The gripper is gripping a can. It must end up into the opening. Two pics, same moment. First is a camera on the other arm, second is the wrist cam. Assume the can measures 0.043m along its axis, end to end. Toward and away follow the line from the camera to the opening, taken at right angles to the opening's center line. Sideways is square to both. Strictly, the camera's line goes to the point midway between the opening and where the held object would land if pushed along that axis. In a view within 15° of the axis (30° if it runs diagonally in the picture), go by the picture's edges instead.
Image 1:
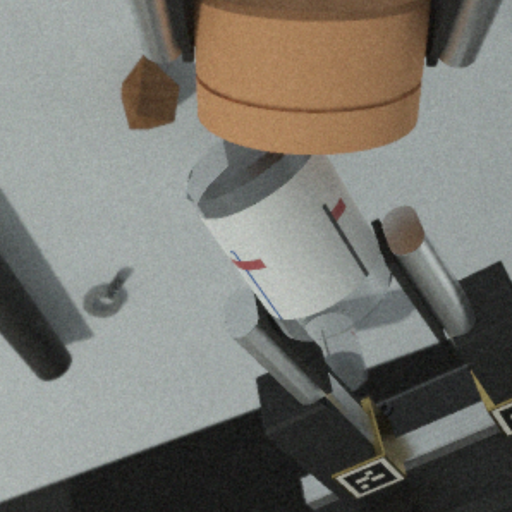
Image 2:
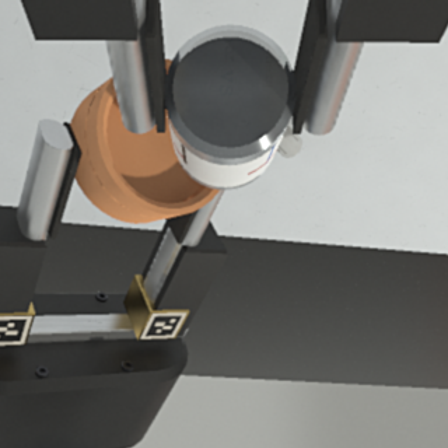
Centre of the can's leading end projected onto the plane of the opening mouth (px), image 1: (238, 111)

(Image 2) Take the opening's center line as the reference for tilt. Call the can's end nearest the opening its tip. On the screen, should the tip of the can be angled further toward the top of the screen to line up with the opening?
Yes
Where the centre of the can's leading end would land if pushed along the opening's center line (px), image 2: (210, 145)
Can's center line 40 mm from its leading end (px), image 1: (332, 291)
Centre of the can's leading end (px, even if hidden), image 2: (224, 139)
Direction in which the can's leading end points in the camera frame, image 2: [0.01, -0.05, 1.00]

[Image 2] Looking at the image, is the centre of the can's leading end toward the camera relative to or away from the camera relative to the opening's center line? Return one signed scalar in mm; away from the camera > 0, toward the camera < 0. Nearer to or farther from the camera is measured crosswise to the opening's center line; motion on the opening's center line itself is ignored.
12

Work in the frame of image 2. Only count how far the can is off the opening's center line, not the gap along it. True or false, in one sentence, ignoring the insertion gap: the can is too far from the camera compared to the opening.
True, it is too far from the camera.

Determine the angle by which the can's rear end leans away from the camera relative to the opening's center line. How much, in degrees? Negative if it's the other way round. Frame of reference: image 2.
-29

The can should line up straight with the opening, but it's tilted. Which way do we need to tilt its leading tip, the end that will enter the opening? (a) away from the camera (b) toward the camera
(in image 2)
b
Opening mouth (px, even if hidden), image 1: (307, 111)
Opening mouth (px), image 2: (168, 137)
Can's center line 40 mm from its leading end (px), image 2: (230, 93)
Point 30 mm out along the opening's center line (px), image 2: (227, 110)
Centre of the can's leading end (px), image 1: (238, 148)
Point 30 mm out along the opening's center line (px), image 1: (302, 244)

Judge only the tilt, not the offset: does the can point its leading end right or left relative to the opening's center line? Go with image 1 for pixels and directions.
Left

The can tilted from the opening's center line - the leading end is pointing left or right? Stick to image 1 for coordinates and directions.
Left
